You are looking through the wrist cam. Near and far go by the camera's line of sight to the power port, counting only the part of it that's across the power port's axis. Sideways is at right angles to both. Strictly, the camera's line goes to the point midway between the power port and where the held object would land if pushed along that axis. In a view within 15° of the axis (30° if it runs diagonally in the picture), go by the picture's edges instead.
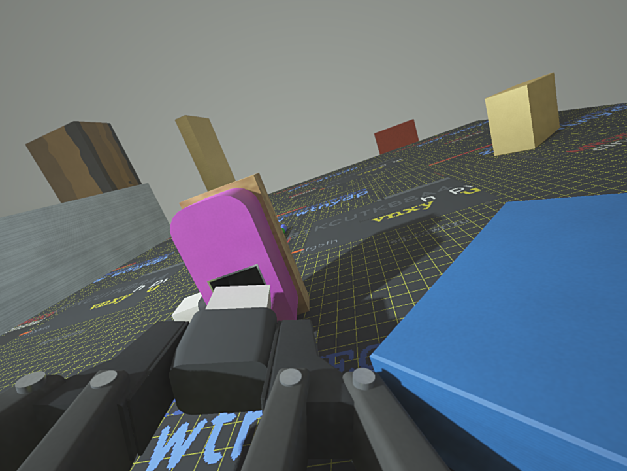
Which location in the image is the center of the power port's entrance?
x=240, y=290
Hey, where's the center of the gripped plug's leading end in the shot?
x=245, y=302
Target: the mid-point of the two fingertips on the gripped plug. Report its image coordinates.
x=235, y=341
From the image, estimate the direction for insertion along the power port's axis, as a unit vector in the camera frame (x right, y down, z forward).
[-0.02, -0.28, 0.96]
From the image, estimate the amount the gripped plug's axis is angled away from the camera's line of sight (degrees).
36°
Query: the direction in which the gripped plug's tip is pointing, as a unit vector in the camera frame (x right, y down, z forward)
[-0.06, -0.38, 0.92]
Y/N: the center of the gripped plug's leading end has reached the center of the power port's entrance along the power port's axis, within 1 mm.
No
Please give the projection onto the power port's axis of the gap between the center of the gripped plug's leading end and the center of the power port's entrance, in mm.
8 mm
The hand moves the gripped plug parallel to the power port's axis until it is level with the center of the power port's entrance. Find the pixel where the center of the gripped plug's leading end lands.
x=249, y=291
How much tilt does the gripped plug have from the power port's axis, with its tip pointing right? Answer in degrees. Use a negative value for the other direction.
-5
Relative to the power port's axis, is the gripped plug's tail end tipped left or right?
Right
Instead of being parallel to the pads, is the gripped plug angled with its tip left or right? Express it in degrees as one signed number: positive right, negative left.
-3
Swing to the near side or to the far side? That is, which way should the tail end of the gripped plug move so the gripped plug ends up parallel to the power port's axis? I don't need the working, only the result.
Near side
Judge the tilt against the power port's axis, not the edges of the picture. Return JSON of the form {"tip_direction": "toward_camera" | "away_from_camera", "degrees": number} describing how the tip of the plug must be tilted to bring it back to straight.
{"tip_direction": "away_from_camera", "degrees": 4}
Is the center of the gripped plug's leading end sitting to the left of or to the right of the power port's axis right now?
Right
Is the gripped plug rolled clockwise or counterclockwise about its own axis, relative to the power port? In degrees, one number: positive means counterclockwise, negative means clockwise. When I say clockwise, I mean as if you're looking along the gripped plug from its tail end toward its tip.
-19
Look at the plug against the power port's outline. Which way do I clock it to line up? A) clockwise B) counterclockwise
B
